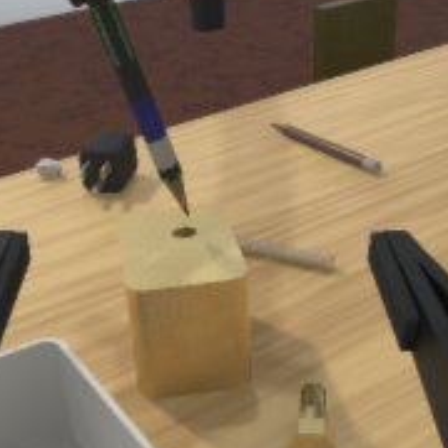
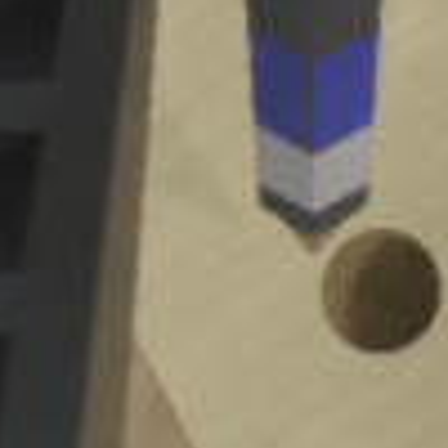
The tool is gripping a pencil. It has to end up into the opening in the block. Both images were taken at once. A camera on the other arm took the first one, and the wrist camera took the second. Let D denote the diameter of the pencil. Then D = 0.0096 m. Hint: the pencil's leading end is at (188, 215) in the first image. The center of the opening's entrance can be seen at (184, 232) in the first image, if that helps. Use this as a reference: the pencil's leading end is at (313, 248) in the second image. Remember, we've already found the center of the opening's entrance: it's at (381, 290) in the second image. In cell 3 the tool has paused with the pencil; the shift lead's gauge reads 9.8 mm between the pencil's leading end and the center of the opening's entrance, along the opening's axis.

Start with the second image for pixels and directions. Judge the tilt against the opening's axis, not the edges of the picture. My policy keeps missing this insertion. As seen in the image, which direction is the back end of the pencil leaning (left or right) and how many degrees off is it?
Right, 14 degrees
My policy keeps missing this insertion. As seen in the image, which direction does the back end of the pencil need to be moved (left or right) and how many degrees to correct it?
Left, 14 degrees
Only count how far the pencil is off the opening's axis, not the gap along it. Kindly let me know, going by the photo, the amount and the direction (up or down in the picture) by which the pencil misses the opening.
Up, 2.3 mm
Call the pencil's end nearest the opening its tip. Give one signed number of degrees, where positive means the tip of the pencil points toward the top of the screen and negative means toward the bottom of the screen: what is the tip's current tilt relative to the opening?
-8
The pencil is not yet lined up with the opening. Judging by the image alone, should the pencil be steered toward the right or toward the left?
Toward the right
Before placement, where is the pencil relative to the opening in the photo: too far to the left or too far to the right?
It's too far to the left.
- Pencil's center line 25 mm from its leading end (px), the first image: (167, 165)
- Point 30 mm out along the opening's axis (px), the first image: (179, 168)
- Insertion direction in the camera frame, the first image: [0.06, 0.86, 0.51]
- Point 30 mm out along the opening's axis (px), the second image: (295, 238)
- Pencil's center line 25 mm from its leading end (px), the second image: (313, 150)
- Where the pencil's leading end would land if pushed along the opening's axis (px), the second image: (340, 264)
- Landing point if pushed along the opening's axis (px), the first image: (189, 235)
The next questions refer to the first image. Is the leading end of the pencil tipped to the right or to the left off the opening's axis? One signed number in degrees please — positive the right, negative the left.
16
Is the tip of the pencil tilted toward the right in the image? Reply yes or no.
yes
